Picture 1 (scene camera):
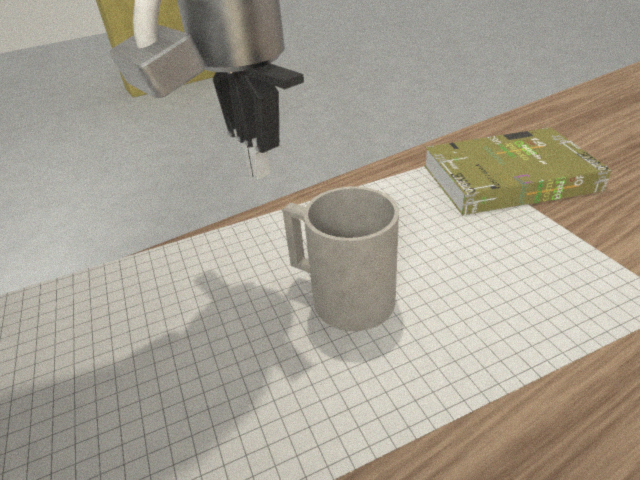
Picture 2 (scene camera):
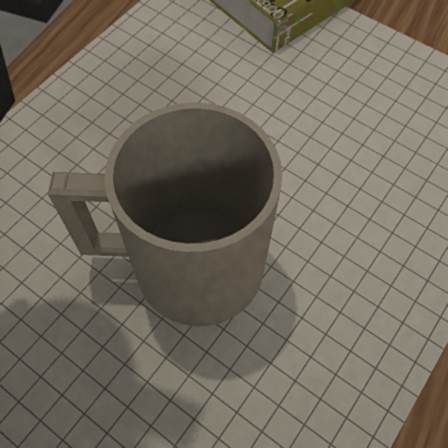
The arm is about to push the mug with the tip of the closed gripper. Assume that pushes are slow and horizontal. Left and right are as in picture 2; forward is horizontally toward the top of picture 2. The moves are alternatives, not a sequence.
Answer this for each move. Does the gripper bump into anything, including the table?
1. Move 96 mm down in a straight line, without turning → Yes.
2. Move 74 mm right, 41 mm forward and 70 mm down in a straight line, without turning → Yes.
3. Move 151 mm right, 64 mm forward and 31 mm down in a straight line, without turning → Yes.
